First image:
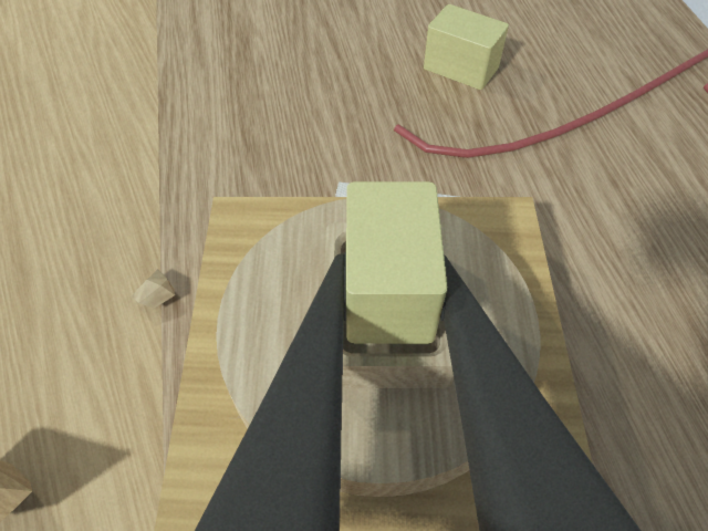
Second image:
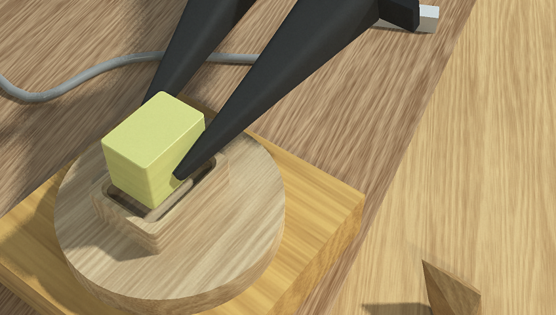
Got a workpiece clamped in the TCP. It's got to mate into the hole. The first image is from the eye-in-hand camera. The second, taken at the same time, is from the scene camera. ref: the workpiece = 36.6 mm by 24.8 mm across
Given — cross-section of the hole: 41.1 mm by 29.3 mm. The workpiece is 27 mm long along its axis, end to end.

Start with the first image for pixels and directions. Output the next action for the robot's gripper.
It's lined up and straight, so slide it straight in.
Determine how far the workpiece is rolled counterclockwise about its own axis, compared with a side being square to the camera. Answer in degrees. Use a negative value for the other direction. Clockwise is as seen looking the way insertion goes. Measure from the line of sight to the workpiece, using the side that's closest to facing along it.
6
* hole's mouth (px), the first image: [388, 288]
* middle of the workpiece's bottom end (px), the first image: [388, 288]
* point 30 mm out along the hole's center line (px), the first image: [394, 227]
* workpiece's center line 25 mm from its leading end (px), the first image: [393, 237]
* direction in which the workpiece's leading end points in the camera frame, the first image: [0.00, 0.56, 0.83]
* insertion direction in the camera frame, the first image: [0.00, 0.57, 0.82]
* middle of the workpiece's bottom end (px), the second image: [161, 169]
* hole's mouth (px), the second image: [159, 175]
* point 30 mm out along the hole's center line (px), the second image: [150, 127]
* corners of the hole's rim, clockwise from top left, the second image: [101, 189], [166, 132], [215, 161], [152, 222]
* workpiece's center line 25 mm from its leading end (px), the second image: [153, 130]
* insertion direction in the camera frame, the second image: [0.00, 0.65, 0.76]
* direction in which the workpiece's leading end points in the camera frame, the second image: [0.00, 0.65, 0.76]
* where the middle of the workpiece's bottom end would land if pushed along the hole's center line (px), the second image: [161, 173]
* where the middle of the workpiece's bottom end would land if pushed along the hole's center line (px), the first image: [388, 292]
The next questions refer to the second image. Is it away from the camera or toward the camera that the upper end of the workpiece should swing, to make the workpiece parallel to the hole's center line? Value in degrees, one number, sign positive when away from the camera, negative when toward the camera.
0
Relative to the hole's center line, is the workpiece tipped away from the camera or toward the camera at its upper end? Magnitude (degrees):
0°
